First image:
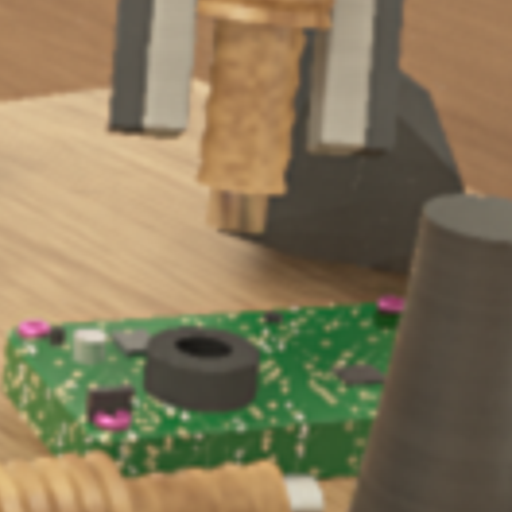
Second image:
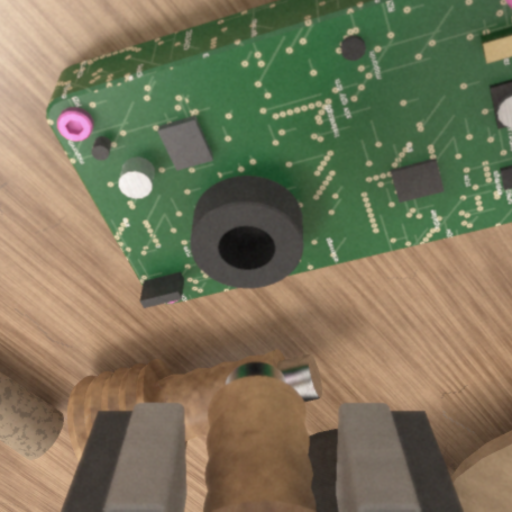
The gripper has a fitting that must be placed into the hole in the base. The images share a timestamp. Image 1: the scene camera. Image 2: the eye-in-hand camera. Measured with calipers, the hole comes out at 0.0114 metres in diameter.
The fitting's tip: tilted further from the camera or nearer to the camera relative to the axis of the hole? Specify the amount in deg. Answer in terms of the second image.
Further, 10°
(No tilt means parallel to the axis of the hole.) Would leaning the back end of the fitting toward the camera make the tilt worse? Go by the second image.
Yes
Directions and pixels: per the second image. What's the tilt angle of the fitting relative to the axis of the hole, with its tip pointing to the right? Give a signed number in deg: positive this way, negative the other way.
-2
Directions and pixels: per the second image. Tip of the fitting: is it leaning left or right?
Left.
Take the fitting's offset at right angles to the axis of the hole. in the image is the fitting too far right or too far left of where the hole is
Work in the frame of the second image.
too far right
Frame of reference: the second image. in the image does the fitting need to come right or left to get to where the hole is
left
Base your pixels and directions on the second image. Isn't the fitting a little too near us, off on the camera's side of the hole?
No
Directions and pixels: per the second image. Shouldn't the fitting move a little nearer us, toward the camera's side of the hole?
Yes
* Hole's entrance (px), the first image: (203, 347)
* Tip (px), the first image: (234, 227)
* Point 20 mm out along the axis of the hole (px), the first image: (214, 250)
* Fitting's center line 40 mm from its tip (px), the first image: (261, 13)
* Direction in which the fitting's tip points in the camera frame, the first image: [-0.12, 0.98, 0.13]
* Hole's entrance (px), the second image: (246, 248)
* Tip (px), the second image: (256, 384)
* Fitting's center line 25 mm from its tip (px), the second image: (259, 491)
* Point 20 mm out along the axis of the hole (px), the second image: (243, 321)
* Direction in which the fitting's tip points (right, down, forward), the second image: [-0.02, -0.50, 0.86]
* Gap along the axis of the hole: 27.8 mm
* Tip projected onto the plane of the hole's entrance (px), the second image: (258, 279)
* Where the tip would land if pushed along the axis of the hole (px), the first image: (219, 364)
